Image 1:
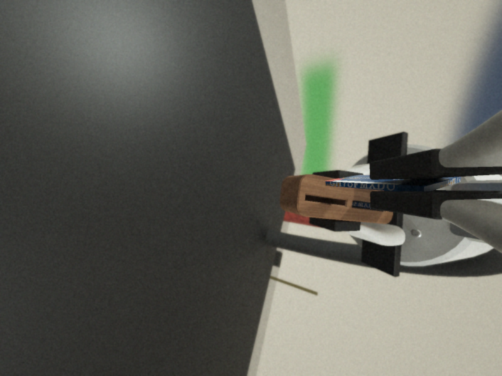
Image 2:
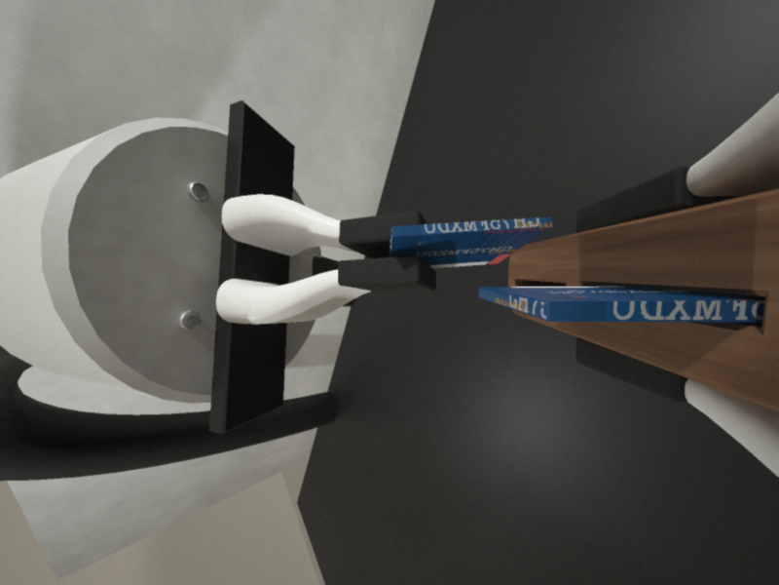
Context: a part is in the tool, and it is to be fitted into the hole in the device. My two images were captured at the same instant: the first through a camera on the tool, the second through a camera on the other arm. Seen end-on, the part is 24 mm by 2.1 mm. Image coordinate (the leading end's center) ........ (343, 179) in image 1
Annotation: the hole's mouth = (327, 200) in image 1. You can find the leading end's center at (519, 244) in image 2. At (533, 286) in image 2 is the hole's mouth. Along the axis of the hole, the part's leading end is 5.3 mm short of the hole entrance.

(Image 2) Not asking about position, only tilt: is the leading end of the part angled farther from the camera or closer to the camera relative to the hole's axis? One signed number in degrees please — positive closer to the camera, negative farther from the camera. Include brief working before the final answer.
If it were straight, the part would be seen about 66° from end-on
It's seen about 60° from end-on
Its tail end leans 66 - 60 = 6° closer to the camera, so its leading end points farther from the camera
Final answer: -6

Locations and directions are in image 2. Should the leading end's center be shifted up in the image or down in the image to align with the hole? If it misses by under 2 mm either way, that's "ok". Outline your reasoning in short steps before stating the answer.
Leading end at (519, 244), hole at (533, 286)
Gap along the axis ≈ 5.3 mm
Pushed straight in, it lands at (542, 244)
Its miss has a component of 42.3 px up in the image
Scale that way ≈ 4.0 px/mm
Offset = 42.3 / 4.0 = 10.6 mm
Final answer: down

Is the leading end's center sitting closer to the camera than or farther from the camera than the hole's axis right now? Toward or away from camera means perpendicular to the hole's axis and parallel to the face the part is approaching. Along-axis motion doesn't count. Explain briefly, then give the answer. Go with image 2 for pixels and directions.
Image 2: leading end at (519, 244), hole at (533, 286)
Image 1: leading end at (343, 179), hole at (327, 200)
Let g be the gap along the axis, d the offset away from image 2's camera, and s the offset downward in image 2
s ≈ -10.6 mm
In image 2 it looks 3.0 mm out along the axis: 0.89 g + 0.45 d + 0.03 s = 3.0
In image 1 it looks 6.2 mm out along the axis: 0.68 g - 0.73 d - 0.03 s = 6.2
Solving: g = 5.3 mm, d = -3.1 mm
Final answer: closer

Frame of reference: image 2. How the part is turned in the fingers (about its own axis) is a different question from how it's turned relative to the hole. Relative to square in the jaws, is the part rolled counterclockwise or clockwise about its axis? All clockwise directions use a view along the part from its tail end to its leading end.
counterclockwise

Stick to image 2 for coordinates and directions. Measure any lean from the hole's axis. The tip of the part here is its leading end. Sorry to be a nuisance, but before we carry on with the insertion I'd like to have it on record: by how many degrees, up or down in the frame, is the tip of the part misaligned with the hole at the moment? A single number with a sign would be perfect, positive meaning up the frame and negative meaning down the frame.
+3°

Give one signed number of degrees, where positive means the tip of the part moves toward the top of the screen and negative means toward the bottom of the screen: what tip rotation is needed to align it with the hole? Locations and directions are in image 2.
-3

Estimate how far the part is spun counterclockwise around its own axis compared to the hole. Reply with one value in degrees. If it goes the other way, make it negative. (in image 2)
16
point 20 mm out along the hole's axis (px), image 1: (366, 204)
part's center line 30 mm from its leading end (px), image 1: (434, 183)
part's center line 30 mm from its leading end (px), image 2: (398, 252)
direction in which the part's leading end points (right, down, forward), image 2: [1.00, -0.07, 0.05]
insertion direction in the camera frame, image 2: [1.00, -0.01, -0.05]
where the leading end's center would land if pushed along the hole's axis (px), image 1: (334, 180)
